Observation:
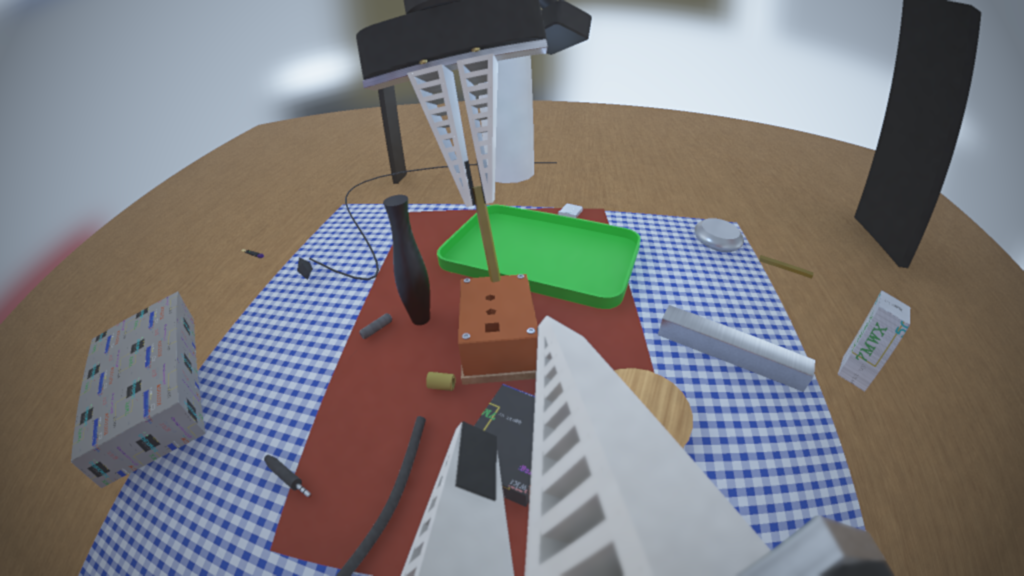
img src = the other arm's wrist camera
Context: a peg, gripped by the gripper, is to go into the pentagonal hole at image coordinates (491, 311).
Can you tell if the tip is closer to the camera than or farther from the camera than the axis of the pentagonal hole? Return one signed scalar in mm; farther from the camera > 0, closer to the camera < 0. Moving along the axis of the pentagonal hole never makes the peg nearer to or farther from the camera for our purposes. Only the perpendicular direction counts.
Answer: 5.6
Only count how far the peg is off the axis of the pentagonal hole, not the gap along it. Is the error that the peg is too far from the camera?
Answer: Yes
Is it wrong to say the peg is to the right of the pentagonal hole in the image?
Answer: No
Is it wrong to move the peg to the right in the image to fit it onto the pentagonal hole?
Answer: Yes
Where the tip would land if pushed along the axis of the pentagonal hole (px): (497, 306)
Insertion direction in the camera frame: [0.04, 0.83, 0.55]
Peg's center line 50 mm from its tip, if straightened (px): (491, 216)
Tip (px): (495, 280)
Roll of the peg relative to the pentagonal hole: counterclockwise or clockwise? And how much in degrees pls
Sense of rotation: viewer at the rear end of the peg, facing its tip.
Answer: Can't tell exactly from this view: probably between 7° clockwise and 31° counterclockwise. I'd look again from closer, or from another side.
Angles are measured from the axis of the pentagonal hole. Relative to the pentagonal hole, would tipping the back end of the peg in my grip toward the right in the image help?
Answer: Yes
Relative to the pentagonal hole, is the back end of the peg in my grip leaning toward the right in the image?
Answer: No
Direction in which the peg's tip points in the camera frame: [0.17, 0.92, 0.35]
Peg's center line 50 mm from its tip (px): (482, 212)
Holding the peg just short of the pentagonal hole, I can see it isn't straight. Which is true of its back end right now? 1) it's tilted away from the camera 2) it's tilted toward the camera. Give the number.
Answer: 1
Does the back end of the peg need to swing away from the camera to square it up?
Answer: No
